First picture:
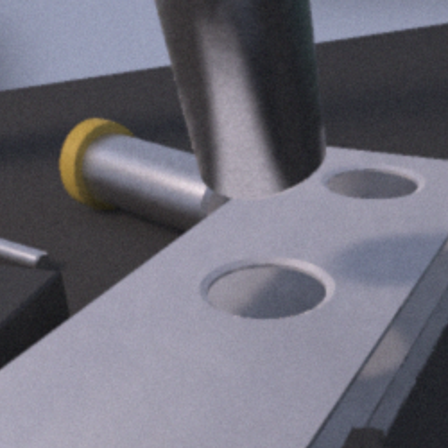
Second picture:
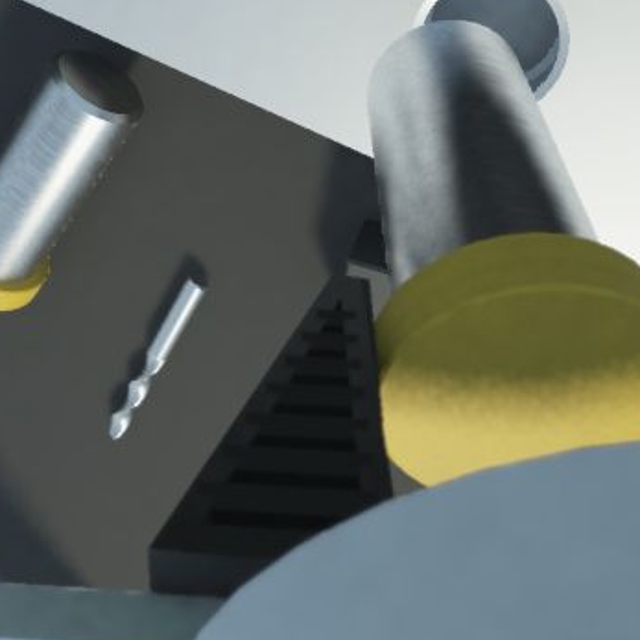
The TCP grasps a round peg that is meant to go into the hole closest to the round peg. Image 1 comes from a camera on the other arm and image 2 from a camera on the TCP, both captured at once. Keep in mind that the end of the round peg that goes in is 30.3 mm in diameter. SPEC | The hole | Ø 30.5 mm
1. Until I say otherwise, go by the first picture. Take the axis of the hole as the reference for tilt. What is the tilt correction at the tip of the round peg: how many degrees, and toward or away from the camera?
14° toward the camera
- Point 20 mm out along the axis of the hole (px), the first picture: (266, 209)
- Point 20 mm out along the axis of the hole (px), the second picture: (479, 73)
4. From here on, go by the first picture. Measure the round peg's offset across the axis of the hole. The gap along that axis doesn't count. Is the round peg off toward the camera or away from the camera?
away from the camera
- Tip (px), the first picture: (263, 166)
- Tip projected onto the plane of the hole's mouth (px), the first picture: (264, 274)
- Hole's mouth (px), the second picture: (487, 46)
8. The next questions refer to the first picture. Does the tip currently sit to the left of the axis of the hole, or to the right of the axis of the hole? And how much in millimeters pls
Left, 0.6 mm
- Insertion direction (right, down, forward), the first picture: [0.04, 0.80, 0.60]
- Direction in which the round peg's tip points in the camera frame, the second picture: [0.05, -0.61, 0.79]
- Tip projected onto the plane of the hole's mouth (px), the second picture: (457, 49)
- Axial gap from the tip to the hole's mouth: 28.1 mm
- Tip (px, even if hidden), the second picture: (442, 88)
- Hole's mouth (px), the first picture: (266, 285)
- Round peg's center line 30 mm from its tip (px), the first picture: (239, 38)
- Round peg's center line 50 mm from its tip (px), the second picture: (482, 233)
